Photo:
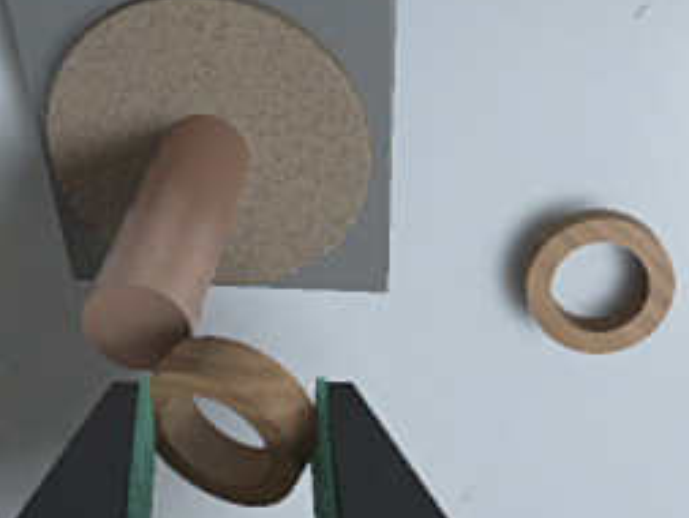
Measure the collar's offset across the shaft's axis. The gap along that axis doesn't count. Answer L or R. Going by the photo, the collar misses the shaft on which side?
R
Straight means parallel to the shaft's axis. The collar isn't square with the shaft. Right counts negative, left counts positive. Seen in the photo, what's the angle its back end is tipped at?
16°
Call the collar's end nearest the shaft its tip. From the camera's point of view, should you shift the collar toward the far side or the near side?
The near side
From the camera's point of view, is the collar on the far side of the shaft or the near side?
The far side
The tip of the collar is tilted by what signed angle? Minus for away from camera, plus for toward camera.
+7°
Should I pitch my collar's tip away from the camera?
Yes.
